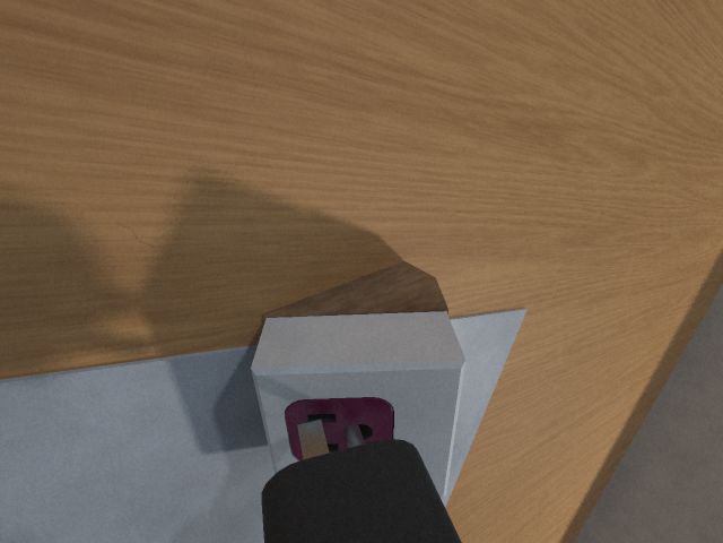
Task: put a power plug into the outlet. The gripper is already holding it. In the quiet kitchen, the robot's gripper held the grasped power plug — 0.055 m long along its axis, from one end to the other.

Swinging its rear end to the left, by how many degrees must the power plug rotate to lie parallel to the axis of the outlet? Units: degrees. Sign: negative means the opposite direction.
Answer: +14
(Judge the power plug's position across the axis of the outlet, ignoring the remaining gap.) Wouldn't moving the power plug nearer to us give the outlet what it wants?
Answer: No
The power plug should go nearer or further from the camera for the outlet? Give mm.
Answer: Further, 4 mm.
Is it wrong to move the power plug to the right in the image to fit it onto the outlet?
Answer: No
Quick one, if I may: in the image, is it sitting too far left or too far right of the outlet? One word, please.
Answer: left
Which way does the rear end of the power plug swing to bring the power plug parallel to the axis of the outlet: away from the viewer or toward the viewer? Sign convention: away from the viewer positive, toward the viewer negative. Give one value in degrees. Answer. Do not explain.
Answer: +1
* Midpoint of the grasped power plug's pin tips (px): (329, 434)
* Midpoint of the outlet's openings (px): (340, 433)
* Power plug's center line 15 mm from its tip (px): (343, 484)
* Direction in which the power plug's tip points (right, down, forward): [-0.26, -0.49, 0.83]
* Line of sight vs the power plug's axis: 52°
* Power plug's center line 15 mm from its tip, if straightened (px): (327, 486)
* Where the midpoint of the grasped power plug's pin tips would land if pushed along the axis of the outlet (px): (330, 422)
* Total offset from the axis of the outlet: 5 mm
